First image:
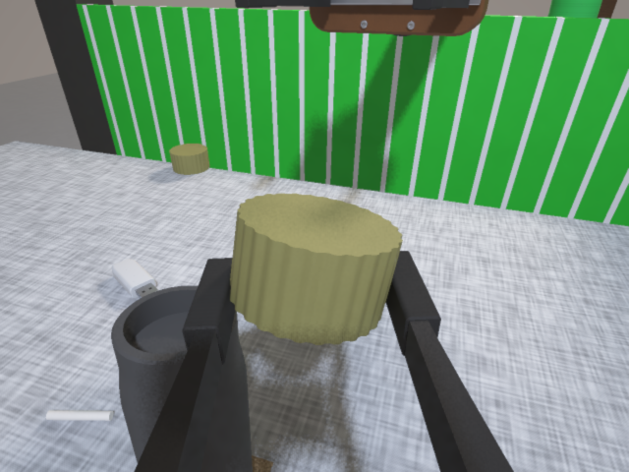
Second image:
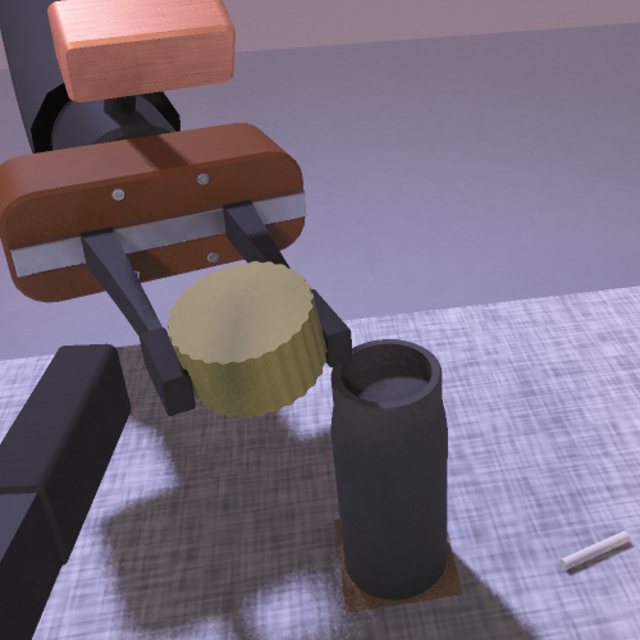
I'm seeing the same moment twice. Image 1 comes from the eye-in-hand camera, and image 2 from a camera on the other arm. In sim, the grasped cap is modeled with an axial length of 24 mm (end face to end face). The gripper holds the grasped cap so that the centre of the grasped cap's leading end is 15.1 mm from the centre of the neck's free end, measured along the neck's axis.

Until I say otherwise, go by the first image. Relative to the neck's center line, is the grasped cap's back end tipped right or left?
right
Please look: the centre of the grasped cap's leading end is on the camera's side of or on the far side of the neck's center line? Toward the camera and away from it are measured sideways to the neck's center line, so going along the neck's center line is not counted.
camera's side
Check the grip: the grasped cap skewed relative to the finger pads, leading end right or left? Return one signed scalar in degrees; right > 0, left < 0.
-11.3
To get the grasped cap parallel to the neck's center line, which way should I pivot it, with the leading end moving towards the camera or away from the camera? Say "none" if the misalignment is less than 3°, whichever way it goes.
away
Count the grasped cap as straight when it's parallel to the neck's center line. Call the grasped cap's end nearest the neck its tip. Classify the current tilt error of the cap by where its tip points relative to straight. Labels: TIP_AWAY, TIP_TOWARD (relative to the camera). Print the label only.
TIP_TOWARD
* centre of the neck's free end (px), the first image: (176, 318)
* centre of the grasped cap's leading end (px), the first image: (306, 295)
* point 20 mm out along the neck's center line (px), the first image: (167, 264)
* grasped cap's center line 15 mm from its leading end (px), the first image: (315, 249)
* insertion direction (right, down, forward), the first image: [-0.04, 0.89, 0.46]
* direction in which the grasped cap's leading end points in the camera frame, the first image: [-0.17, 0.91, 0.37]
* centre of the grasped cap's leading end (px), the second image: (258, 363)
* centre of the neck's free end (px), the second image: (386, 371)
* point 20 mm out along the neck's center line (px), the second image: (384, 324)
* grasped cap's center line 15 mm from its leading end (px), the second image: (247, 330)
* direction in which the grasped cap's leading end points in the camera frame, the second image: [0.10, 0.73, 0.67]
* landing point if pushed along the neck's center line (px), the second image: (264, 398)
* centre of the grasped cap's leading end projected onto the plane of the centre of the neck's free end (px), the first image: (305, 335)
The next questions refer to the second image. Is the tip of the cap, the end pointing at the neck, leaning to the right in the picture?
Yes
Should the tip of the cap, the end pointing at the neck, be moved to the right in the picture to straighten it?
No
